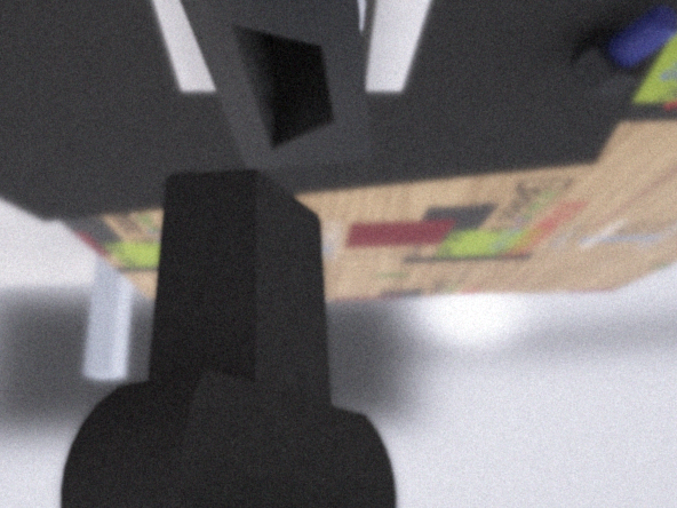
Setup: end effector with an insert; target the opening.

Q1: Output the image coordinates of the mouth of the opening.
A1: (291, 91)
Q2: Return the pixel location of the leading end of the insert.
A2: (260, 202)
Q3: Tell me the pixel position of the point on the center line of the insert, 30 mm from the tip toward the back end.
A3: (260, 472)
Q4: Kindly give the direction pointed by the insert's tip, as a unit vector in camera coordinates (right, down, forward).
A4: [-0.03, -0.86, 0.52]
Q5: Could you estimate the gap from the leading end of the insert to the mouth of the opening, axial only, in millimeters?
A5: 15.8 mm
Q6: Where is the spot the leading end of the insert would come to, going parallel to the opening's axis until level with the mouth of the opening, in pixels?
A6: (261, 103)
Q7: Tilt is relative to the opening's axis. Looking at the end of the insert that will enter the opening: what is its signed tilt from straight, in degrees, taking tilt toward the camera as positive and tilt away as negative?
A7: 3°
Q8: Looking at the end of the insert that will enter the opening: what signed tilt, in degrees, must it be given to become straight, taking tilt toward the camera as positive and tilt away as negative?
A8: -3°
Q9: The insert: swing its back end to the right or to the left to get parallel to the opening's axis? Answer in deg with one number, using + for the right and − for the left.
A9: -1
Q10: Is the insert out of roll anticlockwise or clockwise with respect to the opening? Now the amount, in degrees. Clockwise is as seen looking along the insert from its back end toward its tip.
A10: anticlockwise, 23°
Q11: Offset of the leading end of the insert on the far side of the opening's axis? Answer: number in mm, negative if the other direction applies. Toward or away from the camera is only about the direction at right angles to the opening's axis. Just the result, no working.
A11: 2.6
